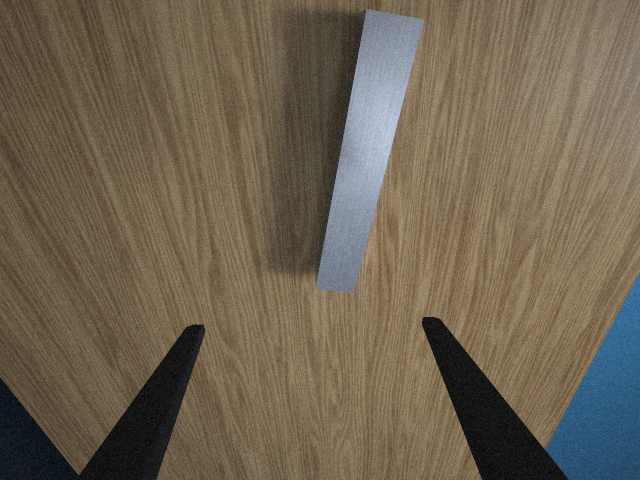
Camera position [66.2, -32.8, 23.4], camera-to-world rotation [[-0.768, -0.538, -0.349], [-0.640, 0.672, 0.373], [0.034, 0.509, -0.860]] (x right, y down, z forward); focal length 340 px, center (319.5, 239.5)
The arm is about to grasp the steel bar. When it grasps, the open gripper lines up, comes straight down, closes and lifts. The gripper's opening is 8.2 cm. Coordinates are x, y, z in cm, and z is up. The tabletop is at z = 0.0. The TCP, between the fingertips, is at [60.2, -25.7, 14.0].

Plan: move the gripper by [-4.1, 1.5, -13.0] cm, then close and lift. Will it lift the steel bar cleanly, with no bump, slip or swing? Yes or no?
No
